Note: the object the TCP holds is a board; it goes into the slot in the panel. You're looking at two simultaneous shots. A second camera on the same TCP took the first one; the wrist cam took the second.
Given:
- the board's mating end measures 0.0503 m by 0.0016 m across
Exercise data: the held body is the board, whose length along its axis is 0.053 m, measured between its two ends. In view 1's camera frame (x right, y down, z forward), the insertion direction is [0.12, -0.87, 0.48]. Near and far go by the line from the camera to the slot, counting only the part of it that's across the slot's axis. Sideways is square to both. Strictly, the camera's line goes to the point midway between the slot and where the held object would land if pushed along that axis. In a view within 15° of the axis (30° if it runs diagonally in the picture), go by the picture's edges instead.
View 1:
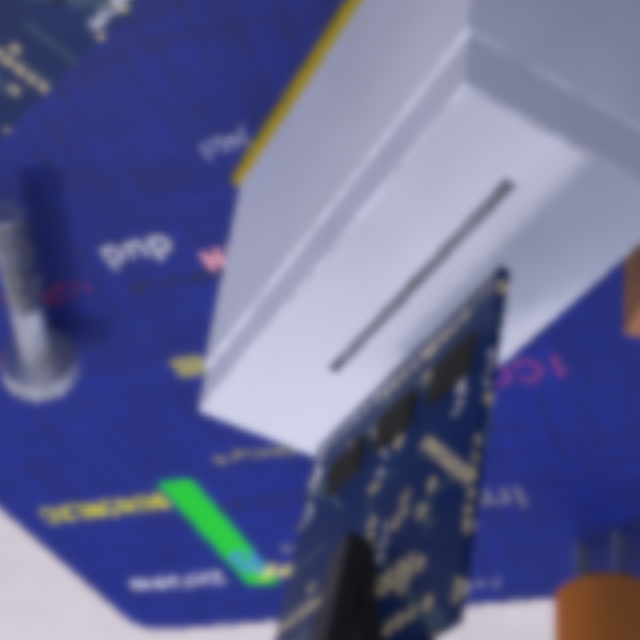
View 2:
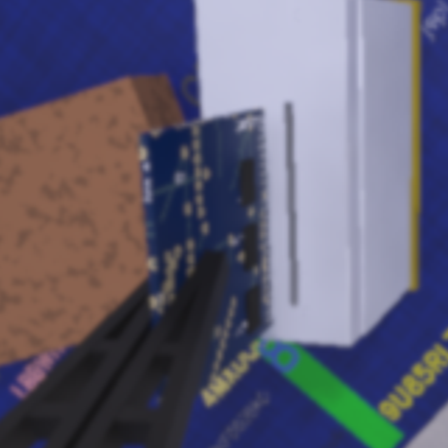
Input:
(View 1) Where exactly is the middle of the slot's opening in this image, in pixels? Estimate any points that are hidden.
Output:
[412, 286]
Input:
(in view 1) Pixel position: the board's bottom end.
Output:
[403, 365]
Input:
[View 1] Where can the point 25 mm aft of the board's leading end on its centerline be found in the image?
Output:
[377, 505]
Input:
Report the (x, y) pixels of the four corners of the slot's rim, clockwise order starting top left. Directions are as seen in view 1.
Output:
[504, 178], [517, 185], [338, 373], [327, 368]
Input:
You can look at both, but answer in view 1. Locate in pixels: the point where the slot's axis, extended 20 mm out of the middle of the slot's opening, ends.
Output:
[401, 392]
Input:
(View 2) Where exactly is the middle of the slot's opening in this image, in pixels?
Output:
[291, 207]
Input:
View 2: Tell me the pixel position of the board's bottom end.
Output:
[265, 219]
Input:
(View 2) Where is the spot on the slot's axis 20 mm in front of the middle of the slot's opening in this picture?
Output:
[256, 224]
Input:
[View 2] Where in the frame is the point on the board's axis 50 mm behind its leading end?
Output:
[161, 280]
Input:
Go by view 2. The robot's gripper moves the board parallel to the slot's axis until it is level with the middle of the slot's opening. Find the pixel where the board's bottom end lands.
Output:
[291, 206]
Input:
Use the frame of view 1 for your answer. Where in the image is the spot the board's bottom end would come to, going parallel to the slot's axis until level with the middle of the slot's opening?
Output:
[411, 287]
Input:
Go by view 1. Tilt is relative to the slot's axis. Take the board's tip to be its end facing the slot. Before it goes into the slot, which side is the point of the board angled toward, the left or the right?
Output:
It's angled toward the right.
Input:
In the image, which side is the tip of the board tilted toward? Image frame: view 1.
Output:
Right
